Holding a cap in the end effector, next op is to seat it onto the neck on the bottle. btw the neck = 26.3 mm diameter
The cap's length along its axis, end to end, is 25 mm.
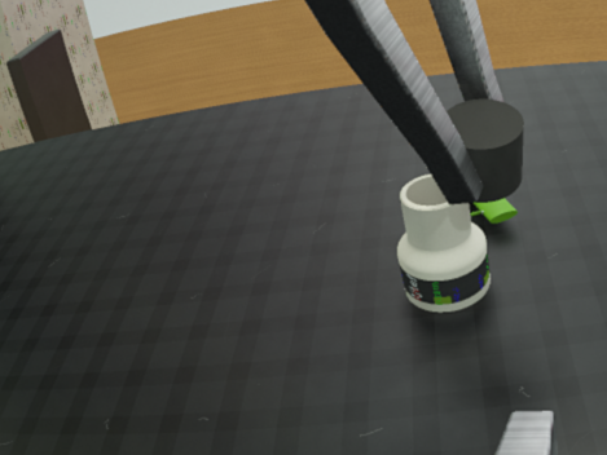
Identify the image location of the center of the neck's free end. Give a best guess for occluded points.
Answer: [433, 190]
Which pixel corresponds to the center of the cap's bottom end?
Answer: [483, 176]
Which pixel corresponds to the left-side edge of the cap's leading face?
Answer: [443, 179]
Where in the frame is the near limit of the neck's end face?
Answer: [434, 208]
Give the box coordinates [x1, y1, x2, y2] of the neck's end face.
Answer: [401, 173, 465, 208]
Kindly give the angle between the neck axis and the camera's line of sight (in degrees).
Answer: 59 degrees
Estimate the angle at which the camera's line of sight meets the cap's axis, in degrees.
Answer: 49 degrees
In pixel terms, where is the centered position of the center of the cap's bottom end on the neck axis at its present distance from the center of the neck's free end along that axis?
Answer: [431, 178]
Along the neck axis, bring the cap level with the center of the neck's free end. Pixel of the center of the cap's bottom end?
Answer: [484, 188]
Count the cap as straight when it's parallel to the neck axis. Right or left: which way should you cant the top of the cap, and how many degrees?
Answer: Left, 2 degrees
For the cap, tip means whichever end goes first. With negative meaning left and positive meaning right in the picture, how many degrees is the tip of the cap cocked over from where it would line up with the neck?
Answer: -2°
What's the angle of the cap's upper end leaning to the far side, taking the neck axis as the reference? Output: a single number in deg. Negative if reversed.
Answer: -11
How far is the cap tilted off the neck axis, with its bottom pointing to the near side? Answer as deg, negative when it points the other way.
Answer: -11
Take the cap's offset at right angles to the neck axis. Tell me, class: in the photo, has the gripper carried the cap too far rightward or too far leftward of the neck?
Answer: It has carried it too far rightward.
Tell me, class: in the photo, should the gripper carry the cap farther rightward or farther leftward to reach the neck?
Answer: It should carry it farther leftward.
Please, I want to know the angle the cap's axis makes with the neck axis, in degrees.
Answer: 11 degrees
